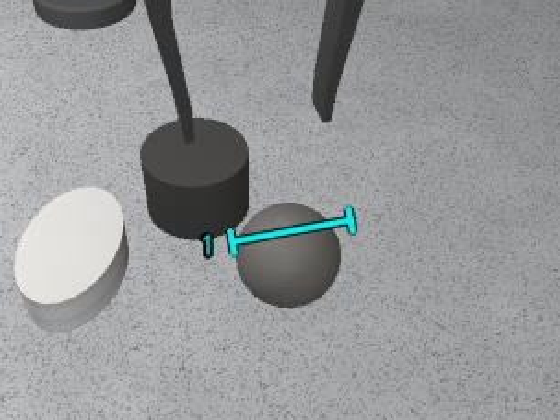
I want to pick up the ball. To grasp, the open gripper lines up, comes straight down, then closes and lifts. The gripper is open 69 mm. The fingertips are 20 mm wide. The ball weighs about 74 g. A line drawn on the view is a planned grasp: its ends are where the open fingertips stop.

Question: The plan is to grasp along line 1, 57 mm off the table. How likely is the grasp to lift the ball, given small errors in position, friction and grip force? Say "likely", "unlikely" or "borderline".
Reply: unlikely
